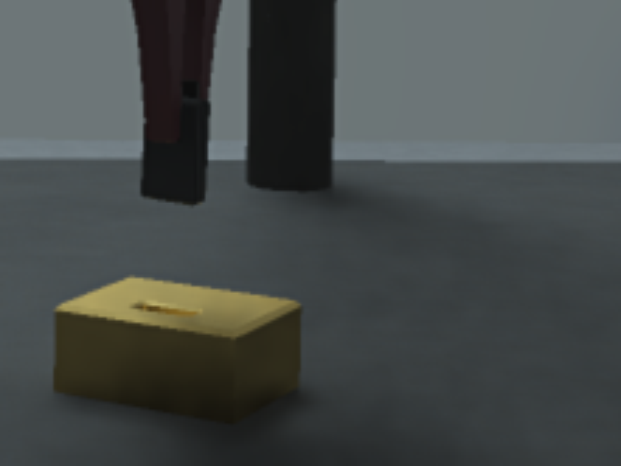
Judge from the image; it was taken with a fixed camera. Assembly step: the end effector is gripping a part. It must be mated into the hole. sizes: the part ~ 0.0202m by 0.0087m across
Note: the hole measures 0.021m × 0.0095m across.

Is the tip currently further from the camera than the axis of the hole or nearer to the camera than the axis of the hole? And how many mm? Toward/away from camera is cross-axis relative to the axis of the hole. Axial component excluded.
Unclear from this view: somewhere between 6 mm nearer and 9 mm further. A closer look or another angle would help.
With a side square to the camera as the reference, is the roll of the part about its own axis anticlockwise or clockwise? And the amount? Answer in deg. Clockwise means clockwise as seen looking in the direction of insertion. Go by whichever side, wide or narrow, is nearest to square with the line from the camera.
29° clockwise
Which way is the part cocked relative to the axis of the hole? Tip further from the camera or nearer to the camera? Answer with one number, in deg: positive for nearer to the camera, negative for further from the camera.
-1
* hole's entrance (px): (165, 308)
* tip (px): (172, 199)
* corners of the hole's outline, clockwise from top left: (130, 307), (144, 301), (201, 310), (188, 316)
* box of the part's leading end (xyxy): [142, 194, 203, 206]
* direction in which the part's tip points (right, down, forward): [-0.04, 0.99, 0.14]
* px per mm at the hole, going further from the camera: 0.8
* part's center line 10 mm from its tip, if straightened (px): (173, 169)
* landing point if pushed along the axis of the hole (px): (170, 309)
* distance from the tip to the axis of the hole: 2 mm
